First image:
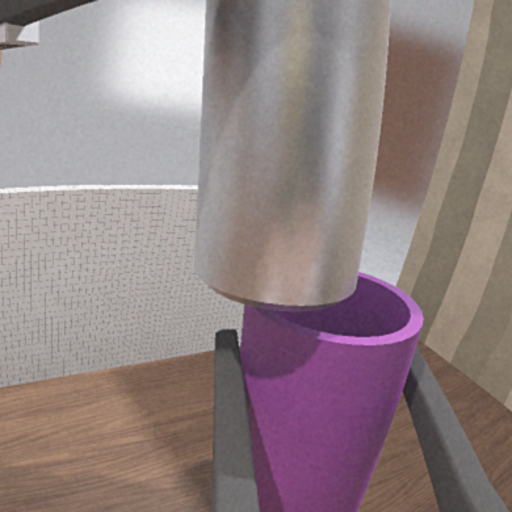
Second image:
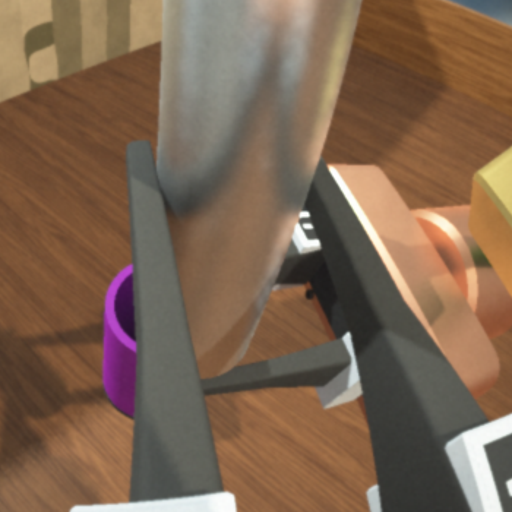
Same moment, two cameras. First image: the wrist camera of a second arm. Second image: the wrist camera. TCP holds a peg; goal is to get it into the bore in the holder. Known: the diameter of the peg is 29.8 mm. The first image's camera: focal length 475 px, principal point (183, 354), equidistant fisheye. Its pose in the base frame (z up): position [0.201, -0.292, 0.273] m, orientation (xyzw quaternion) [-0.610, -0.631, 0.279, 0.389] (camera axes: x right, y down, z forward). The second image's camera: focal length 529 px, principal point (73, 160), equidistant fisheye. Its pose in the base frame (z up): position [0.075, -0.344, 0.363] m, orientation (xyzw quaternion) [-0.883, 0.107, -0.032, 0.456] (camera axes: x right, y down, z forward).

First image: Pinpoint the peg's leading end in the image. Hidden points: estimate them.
(274, 281)
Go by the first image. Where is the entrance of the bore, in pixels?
(335, 297)
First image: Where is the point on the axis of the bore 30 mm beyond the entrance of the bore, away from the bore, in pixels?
(356, 149)
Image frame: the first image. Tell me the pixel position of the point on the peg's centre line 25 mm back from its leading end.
(288, 145)
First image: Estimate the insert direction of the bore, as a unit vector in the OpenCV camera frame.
[-0.02, 0.85, 0.53]
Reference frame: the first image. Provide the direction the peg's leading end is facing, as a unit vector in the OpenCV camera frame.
[-0.03, 0.86, 0.51]
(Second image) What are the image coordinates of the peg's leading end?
(196, 334)
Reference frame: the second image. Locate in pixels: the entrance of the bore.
(166, 305)
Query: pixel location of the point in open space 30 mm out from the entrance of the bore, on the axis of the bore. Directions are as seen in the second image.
(178, 245)
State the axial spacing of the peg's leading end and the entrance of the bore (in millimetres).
5 mm
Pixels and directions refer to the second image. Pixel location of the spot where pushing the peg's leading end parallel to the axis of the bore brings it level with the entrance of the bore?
(194, 342)
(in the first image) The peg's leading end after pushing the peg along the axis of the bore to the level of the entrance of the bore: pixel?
(271, 305)
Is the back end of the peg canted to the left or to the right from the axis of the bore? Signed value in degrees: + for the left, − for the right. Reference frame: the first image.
-0.4
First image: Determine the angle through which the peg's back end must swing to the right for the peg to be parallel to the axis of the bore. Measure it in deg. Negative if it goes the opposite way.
-0.4
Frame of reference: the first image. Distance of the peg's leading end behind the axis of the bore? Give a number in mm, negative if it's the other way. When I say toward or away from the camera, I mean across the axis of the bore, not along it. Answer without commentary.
-8
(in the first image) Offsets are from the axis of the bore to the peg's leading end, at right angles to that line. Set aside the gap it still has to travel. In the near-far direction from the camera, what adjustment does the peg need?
Move it farther from the camera.
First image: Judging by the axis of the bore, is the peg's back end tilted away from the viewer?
Yes
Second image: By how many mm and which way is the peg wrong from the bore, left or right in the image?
11 mm right
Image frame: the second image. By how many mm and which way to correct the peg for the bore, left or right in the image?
11 mm left
